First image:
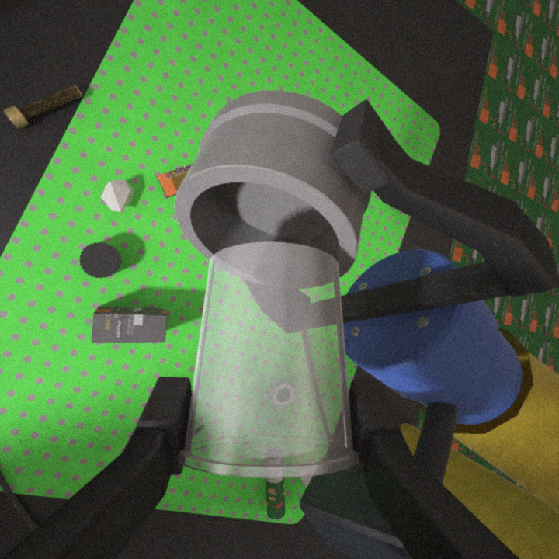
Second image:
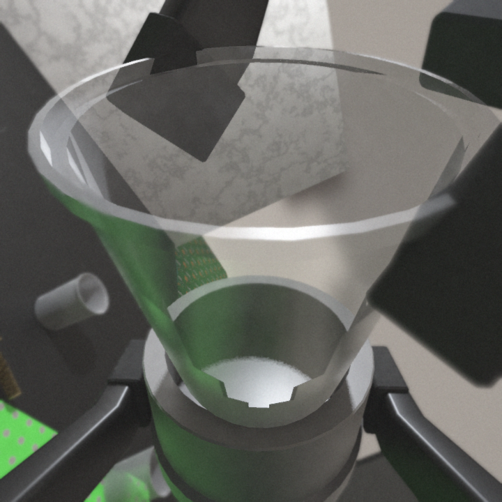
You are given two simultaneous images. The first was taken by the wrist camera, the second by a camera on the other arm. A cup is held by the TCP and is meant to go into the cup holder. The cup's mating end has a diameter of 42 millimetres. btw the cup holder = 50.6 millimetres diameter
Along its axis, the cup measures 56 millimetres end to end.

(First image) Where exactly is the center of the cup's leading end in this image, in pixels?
(274, 267)

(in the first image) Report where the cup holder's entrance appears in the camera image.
(263, 241)

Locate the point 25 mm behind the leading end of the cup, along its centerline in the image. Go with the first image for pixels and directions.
(272, 344)

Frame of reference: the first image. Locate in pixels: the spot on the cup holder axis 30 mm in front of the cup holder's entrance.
(236, 322)

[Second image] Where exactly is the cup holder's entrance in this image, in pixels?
(258, 333)

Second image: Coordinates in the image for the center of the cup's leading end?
(261, 332)

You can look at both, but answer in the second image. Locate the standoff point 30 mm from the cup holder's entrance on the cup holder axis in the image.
(260, 236)

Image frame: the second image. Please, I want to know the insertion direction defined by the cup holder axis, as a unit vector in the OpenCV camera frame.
[-0.01, 0.89, 0.46]

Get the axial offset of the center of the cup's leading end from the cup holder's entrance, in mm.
6.8

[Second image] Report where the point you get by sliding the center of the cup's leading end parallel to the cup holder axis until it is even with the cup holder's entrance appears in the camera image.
(260, 352)

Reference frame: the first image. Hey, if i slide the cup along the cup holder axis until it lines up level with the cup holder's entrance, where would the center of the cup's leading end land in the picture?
(279, 251)

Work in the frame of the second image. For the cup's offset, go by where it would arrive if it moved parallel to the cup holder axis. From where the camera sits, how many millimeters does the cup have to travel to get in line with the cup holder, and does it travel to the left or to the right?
0.7 mm, to the left

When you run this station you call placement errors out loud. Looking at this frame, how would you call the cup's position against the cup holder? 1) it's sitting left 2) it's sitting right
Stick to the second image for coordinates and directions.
2

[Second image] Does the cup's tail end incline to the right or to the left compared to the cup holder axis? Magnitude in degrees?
0 degrees

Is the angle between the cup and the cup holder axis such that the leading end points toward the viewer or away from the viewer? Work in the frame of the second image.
Away

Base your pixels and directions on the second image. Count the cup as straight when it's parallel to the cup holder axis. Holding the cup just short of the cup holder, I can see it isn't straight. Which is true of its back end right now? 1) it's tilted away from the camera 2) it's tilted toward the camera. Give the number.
2

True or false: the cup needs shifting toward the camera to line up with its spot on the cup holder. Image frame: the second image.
False
